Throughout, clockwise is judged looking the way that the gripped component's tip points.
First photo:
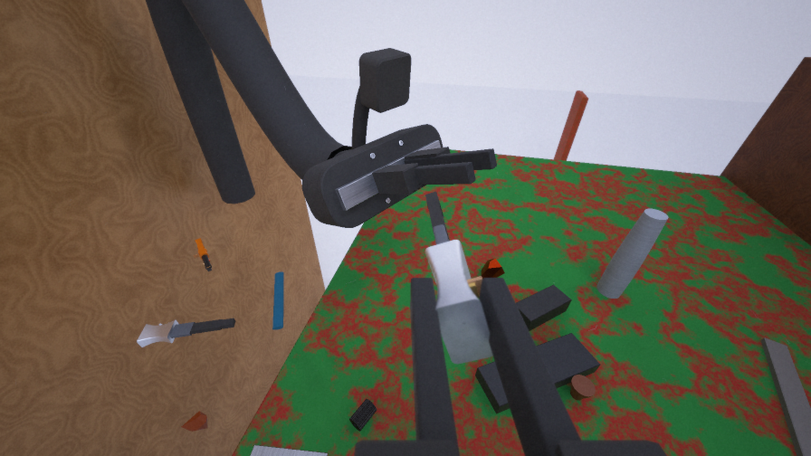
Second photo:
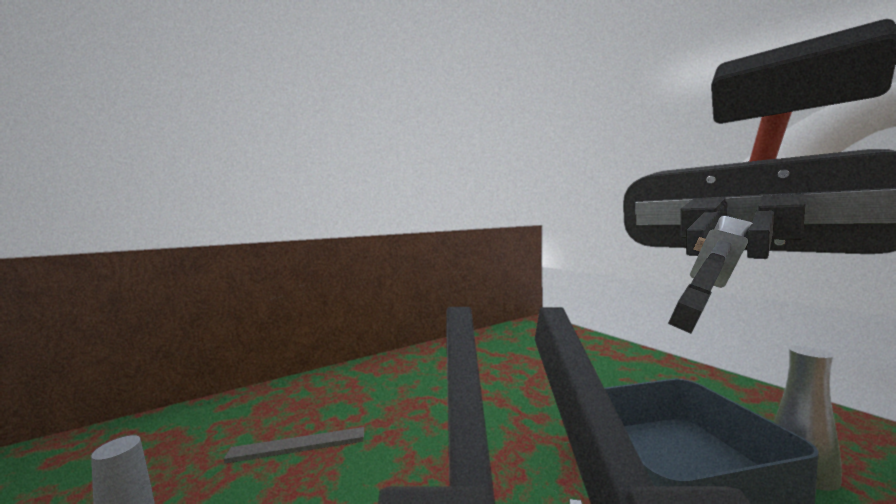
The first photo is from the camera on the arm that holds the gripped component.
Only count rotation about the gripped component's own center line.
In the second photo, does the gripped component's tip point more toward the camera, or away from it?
Toward

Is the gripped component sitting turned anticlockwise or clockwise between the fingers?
Anticlockwise

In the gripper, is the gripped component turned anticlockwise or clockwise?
Anticlockwise
